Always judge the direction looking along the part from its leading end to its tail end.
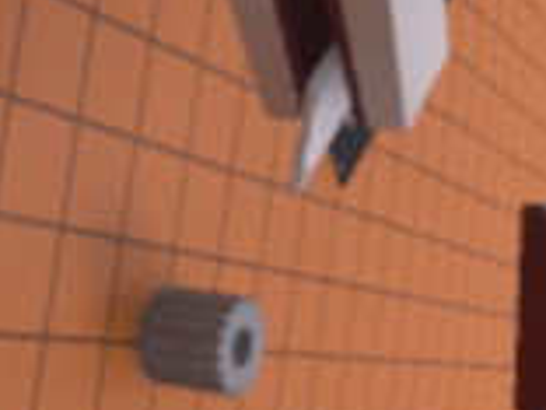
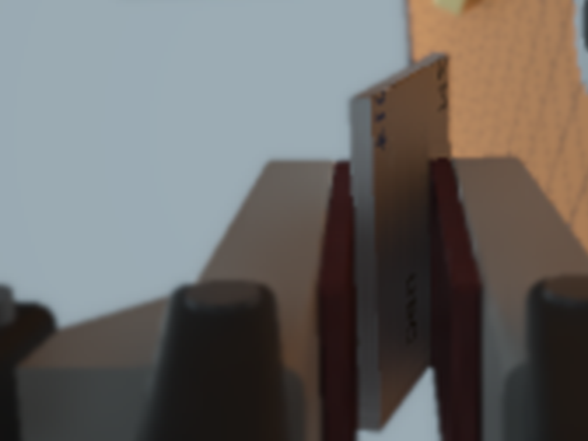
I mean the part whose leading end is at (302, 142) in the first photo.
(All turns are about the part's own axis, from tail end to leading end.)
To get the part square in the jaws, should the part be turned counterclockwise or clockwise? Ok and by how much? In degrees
counterclockwise, 20°
